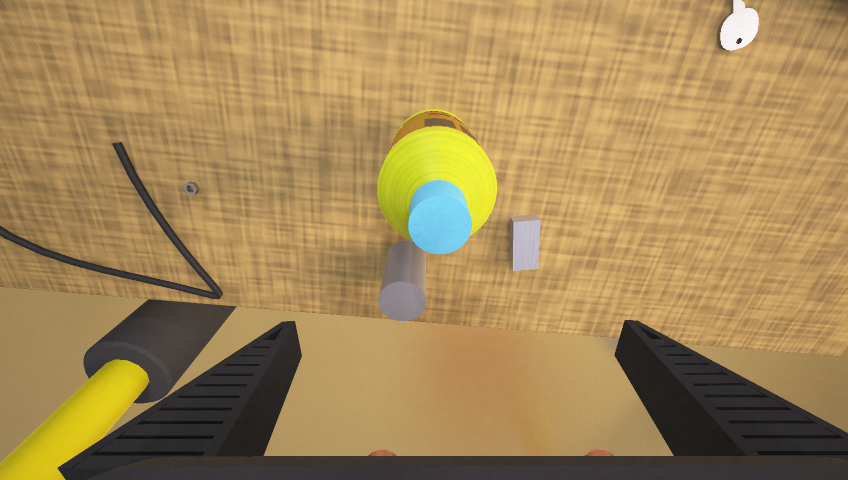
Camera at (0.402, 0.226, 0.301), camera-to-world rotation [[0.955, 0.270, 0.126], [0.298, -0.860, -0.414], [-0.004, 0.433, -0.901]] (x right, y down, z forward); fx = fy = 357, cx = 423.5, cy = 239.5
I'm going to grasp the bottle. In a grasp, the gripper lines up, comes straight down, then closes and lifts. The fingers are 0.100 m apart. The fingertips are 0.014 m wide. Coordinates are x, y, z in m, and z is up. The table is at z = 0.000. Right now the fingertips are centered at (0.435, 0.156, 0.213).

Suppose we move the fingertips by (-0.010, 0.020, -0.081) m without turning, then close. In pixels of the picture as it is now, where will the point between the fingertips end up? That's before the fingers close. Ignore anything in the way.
(438, 189)

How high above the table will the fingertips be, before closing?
0.132 m

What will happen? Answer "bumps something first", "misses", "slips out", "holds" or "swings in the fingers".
holds

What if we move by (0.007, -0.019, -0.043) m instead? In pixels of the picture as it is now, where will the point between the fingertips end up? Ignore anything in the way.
(451, 307)

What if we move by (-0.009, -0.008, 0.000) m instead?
(422, 349)

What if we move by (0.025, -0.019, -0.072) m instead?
(479, 283)

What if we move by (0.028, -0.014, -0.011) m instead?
(514, 363)
